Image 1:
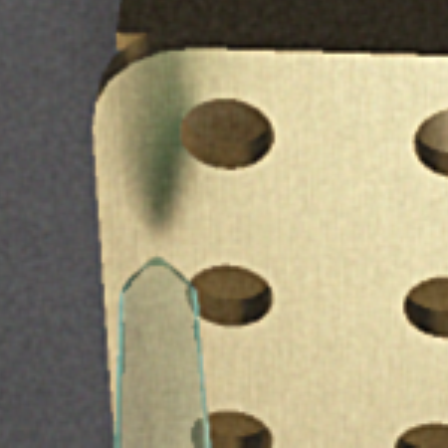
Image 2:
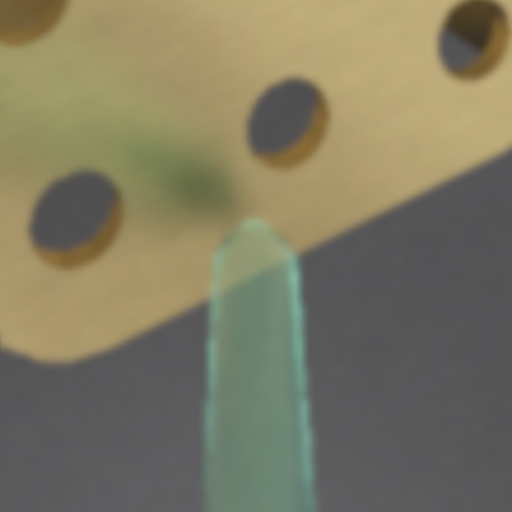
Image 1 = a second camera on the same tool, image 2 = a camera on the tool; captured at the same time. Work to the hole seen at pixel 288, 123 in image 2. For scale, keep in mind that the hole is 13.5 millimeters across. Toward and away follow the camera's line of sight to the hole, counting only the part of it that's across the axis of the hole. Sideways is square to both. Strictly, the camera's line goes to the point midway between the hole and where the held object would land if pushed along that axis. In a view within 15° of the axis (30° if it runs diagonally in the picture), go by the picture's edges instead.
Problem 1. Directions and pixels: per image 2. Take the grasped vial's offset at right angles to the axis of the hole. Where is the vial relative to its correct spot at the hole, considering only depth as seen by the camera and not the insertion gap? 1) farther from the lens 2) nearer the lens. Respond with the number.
1
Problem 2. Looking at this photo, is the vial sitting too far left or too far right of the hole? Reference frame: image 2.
It's sitting too far left.
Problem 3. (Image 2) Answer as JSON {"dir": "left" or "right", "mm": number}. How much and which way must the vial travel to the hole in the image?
{"dir": "right", "mm": 12.9}
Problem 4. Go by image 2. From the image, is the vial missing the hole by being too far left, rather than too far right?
Yes
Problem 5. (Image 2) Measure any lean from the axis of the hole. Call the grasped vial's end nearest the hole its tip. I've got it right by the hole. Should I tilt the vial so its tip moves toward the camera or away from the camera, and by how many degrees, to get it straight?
Tip toward the camera, 14.5°
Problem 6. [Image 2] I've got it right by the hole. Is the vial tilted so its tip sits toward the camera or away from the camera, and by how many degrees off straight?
Tip away from the camera, 14.5°
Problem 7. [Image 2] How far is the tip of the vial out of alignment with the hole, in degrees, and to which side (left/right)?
17.5 degrees, right
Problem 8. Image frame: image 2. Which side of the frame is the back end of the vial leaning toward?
Left
